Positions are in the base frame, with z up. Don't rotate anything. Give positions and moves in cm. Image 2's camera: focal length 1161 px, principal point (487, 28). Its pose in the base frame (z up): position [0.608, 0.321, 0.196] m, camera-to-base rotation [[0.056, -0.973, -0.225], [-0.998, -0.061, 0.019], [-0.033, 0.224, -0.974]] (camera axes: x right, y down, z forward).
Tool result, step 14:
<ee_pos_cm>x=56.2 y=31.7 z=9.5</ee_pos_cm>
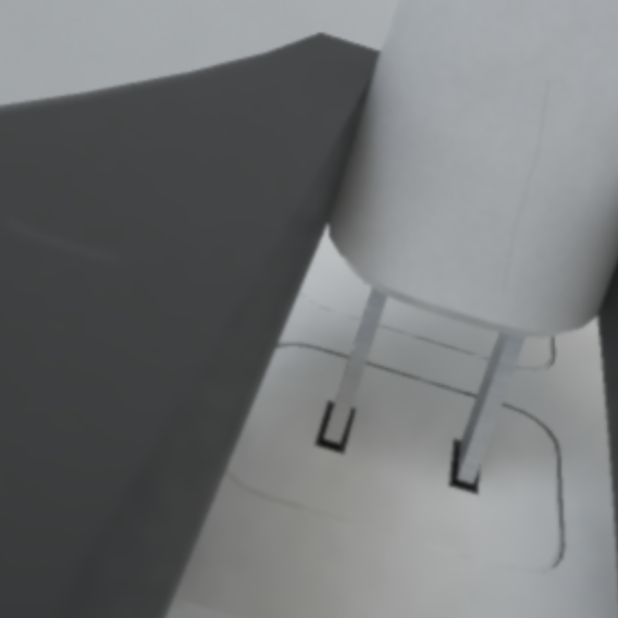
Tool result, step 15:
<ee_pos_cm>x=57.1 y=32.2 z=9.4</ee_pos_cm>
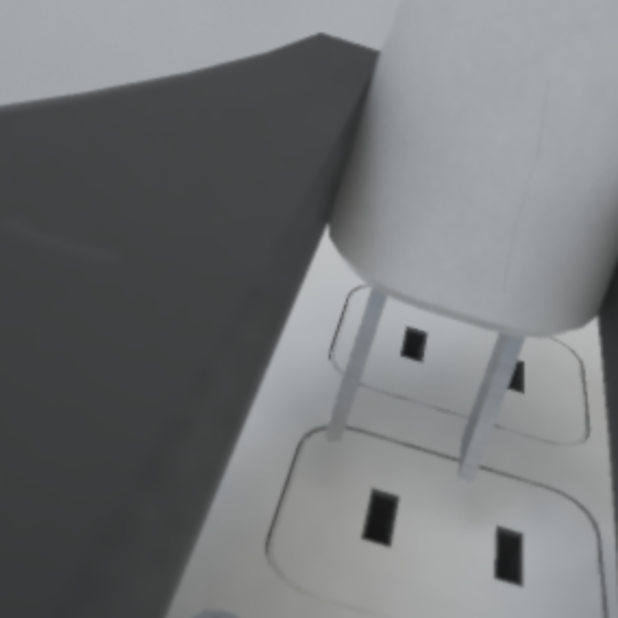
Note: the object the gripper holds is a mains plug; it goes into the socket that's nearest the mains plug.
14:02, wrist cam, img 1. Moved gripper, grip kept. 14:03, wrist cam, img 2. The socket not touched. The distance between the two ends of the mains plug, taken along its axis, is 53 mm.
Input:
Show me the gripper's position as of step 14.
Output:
x=56.2 y=31.7 z=9.5
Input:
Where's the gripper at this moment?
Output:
x=57.1 y=32.2 z=9.4
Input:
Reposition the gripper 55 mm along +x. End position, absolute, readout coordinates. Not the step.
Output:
x=62.6 y=32.2 z=9.4
